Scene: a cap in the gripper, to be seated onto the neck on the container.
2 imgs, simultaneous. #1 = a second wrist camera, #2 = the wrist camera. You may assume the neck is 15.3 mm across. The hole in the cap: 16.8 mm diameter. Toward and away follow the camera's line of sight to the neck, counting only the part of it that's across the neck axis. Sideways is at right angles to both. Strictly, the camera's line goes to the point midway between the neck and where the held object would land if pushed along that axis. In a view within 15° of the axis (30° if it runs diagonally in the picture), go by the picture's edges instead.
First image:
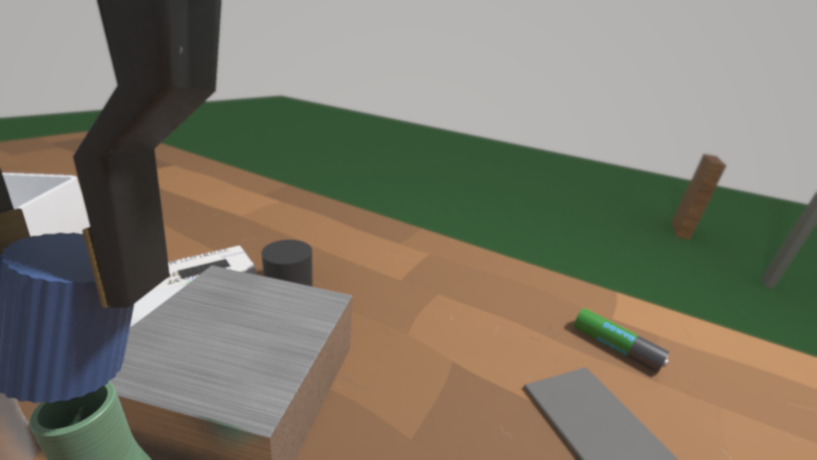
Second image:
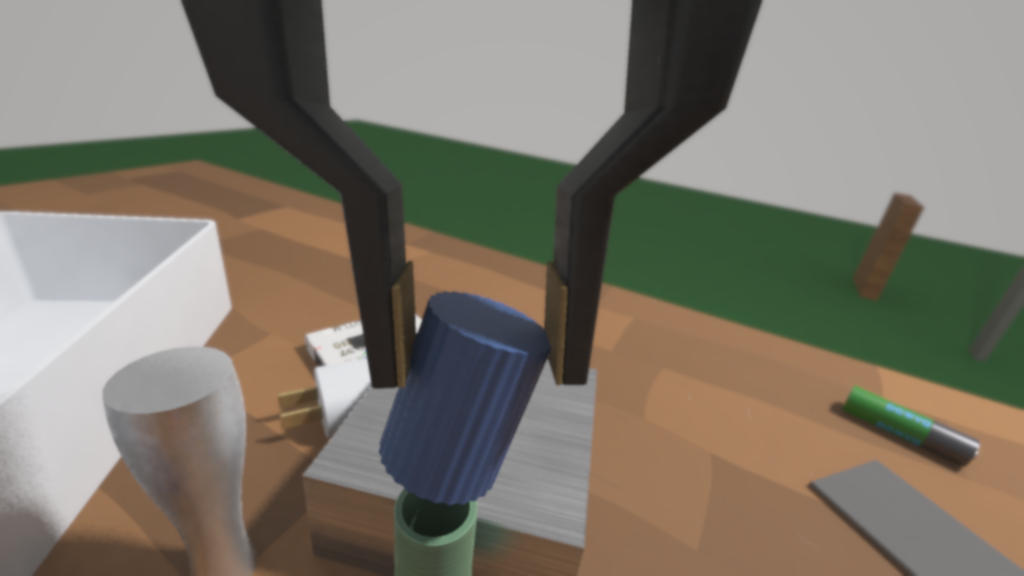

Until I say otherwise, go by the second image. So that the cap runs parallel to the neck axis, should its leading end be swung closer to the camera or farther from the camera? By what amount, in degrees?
Farther, 9°
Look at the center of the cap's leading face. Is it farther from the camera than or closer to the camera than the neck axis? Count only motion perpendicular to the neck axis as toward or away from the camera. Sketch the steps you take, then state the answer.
The second image: leading end at (438, 457), neck at (436, 506)
The first image: leading end at (63, 365), neck at (74, 404)
Let g be the gap along the axis, d the offset away from the second image's camera, and s the offset to the right in the second image
s ≈ 0.1 mm
In the second image it looks 7.7 mm out along the axis: 0.62 g + 0.79 d = 7.7
In the first image it looks 0.9 mm across the axis (right is positive): 0.69 d + 0.72 s = 0.9
Solving: g = 10.9 mm, d = 1.2 mm
Answer: Farther
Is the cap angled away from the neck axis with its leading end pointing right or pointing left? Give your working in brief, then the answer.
Leading end at (438, 457)
20 mm back along its center line: (476, 360)
If it were straight, that would be at (442, 366)
The difference has a component of 33.8 px right
At about 6.2 px/mm, that's 33.8 / 6.2 = 5.5 mm
Its back end leans asin(5.5 / 20) = 16° that way, so its leading end points left
Answer: Left
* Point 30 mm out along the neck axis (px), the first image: (28, 300)
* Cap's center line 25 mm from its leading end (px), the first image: (77, 267)
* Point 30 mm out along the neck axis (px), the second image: (441, 375)
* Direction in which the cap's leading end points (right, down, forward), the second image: [-0.35, 0.90, 0.25]
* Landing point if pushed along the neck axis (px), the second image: (437, 500)
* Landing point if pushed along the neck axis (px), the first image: (77, 399)
